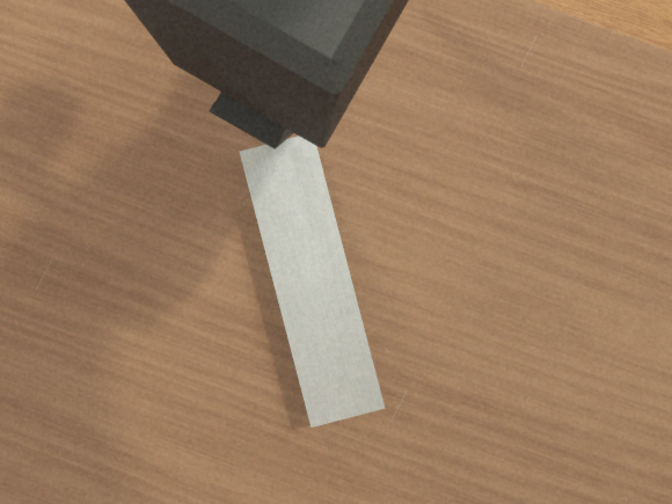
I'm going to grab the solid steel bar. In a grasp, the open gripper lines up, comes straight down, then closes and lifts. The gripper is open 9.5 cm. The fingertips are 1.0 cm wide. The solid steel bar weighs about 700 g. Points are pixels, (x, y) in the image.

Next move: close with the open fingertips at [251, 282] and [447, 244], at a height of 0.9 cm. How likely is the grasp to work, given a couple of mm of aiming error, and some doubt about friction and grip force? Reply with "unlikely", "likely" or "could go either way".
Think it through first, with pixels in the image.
Way in: clear.
The fingers overlap it by 1.2 cm from their tips.
Width at the pads: 3.4 cm
Once gripped, the pads press on it head-on.
Weight: about 700 g
Center of mass: [311, 277], 0.3 cm horizontally from the middle of where it's gripped
The pads can hold that.
Answer: likely
